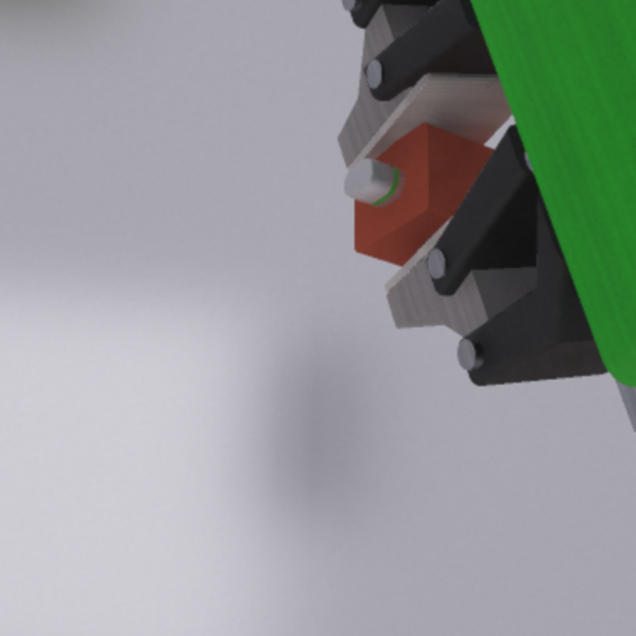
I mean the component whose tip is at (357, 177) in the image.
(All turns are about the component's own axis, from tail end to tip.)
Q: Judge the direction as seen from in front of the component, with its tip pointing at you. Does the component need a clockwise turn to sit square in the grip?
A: No
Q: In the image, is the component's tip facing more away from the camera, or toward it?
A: Toward
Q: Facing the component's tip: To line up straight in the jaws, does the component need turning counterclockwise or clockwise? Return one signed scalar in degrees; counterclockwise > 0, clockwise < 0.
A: 7.4
